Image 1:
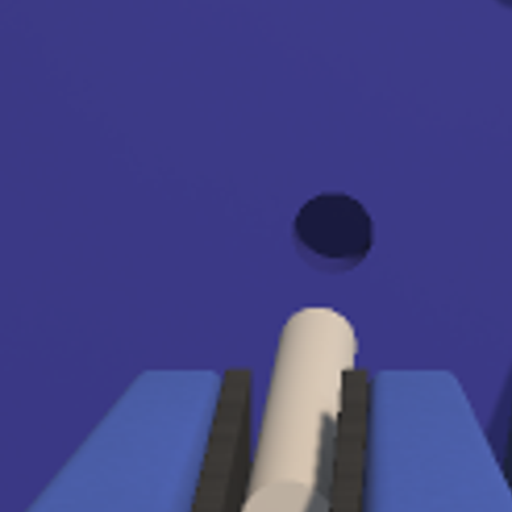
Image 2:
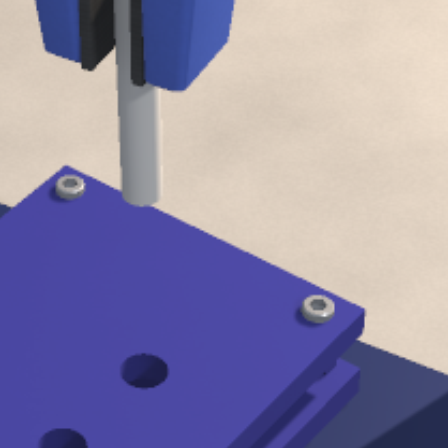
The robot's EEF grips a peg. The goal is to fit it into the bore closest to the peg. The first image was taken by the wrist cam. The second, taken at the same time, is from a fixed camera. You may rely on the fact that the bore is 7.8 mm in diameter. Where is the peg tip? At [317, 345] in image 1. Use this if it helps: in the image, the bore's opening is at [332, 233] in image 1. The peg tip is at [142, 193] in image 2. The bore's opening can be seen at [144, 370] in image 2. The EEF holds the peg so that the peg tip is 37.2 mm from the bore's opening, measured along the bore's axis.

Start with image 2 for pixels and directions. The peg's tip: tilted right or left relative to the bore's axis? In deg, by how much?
1 deg right
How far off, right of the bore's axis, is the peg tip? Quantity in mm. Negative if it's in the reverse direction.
0
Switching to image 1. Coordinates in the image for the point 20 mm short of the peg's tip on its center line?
[303, 432]
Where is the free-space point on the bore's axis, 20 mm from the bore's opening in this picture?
[325, 292]
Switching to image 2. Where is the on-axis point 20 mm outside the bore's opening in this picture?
[142, 280]
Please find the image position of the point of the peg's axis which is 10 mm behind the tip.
[140, 140]
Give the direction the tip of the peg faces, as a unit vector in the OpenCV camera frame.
[0.14, 0.77, 0.62]
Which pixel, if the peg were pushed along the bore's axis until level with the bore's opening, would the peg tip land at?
[145, 368]
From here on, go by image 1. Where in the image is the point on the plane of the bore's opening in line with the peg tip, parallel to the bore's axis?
[332, 226]
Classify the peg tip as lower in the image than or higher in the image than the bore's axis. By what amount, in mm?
1 mm higher
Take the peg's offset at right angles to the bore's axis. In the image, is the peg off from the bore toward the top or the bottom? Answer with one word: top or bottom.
top
